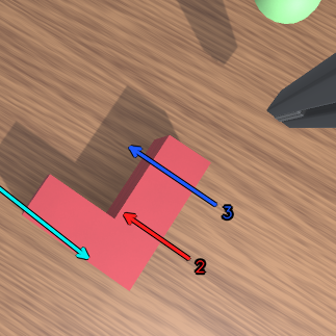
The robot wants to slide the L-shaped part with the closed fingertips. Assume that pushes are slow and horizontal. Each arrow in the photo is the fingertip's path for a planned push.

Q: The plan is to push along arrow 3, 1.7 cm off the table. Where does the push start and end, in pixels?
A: From [215, 204] to [130, 147]

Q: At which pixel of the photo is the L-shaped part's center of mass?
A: [116, 211]

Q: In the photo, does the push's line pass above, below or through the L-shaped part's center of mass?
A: Above it

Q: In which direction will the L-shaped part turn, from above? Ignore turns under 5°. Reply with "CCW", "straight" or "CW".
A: CCW
